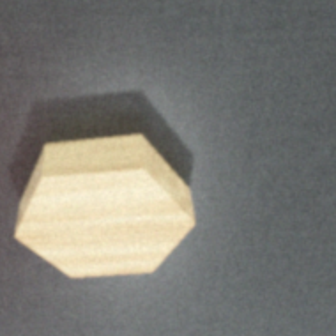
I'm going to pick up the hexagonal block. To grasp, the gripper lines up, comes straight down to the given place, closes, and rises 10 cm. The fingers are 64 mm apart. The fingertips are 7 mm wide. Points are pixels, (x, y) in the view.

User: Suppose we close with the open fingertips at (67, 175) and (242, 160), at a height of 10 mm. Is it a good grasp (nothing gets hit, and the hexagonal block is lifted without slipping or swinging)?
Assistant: No.
